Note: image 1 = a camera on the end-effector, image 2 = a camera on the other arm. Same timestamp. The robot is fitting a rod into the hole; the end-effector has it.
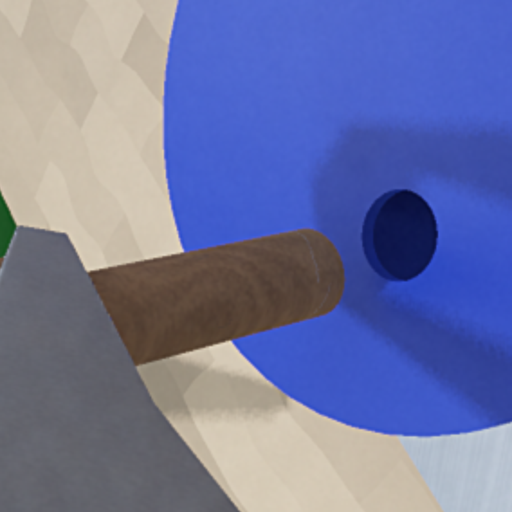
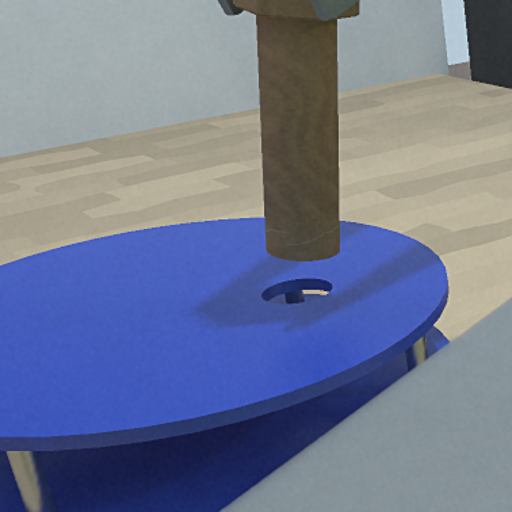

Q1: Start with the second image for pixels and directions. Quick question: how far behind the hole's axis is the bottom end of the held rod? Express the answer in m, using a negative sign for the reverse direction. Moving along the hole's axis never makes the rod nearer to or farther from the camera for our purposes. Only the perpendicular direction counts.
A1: -0.0096
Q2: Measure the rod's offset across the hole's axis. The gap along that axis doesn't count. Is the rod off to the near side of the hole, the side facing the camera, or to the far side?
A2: near
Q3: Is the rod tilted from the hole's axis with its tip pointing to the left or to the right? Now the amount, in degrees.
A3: 8° left
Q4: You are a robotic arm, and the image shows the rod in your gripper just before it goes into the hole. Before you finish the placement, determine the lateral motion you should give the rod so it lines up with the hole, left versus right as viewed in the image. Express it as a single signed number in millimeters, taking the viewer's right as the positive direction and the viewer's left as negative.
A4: -2.9 mm
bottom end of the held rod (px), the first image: (309, 272)
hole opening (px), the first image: (398, 235)
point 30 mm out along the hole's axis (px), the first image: (265, 238)
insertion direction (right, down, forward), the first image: [0.88, -0.05, 0.47]
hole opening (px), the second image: (297, 290)
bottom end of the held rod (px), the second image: (303, 249)
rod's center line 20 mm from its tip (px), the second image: (300, 159)
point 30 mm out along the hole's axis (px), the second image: (273, 163)
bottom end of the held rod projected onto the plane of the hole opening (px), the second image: (312, 303)
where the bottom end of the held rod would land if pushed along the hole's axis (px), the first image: (361, 270)
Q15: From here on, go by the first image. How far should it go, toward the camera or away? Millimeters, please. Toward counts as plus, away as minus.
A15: +8.1 mm
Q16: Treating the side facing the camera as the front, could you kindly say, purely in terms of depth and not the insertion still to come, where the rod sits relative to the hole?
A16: Behind it
